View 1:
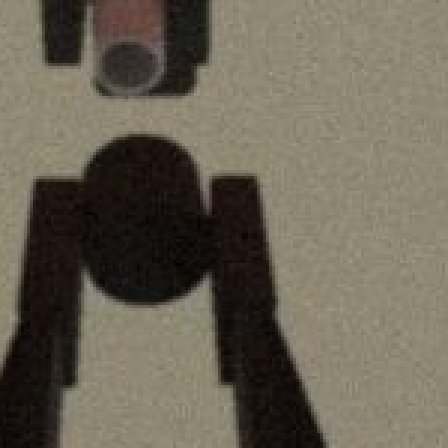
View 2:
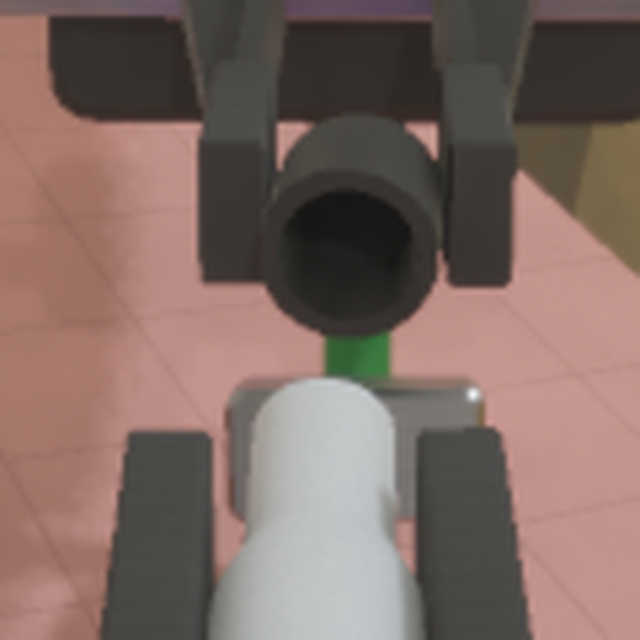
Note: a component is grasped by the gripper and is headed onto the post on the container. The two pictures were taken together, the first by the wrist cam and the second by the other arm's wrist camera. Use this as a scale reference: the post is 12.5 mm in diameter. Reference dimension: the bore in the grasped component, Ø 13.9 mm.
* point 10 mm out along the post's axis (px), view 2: [325, 374]
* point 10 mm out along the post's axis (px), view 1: [127, 100]
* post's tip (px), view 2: [323, 435]
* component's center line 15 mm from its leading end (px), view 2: [357, 206]

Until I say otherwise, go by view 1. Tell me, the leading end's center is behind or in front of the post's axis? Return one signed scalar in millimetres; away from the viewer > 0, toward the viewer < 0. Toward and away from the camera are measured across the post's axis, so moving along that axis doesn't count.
2.9

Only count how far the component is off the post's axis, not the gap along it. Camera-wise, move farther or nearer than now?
Nearer
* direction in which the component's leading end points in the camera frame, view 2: [-0.08, 0.17, -0.98]

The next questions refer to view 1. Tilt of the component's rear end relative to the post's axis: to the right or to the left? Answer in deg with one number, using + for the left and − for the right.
-3.5

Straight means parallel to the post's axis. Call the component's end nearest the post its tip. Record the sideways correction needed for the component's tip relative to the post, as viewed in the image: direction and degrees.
Right, 3.5°
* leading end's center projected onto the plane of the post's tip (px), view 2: [345, 408]
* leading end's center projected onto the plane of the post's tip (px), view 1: [139, 78]
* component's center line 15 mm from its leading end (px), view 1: [147, 240]
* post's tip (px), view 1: [128, 65]
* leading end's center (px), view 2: [347, 255]
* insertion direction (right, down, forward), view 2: [-0.01, 0.32, -0.95]

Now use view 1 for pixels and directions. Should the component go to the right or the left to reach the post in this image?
The left
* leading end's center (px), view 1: [140, 184]

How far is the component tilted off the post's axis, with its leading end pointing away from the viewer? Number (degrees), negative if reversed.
8.9

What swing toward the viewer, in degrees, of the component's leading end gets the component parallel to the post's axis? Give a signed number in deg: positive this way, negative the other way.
8.9

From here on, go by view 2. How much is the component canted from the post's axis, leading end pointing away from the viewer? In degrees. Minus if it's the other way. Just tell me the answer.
-8.8

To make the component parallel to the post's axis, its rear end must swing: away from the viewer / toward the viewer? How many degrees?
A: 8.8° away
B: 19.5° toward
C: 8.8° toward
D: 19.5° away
C
